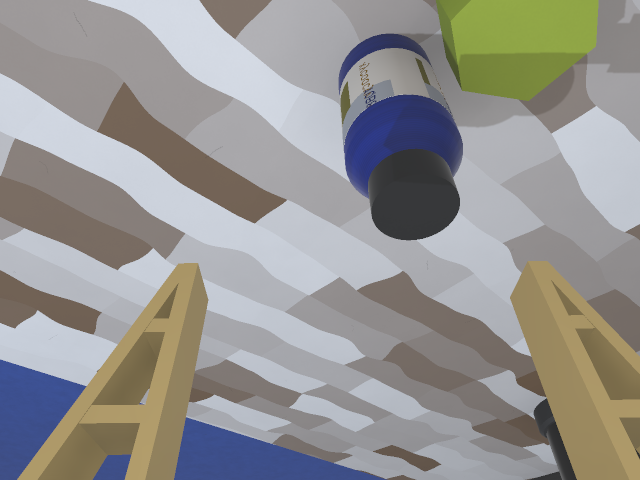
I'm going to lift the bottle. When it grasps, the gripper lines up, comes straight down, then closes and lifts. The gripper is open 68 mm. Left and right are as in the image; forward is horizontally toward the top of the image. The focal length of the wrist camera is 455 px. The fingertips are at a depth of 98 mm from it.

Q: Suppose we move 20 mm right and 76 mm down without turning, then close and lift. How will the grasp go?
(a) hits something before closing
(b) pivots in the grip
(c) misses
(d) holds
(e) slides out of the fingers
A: e

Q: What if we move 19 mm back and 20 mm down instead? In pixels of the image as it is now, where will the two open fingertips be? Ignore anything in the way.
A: (228, 269) and (474, 267)

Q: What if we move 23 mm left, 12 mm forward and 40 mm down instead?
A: (131, 131) and (394, 130)

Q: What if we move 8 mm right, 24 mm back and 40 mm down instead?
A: (264, 231) and (480, 230)

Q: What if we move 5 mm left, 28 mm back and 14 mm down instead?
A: (210, 308) and (452, 306)
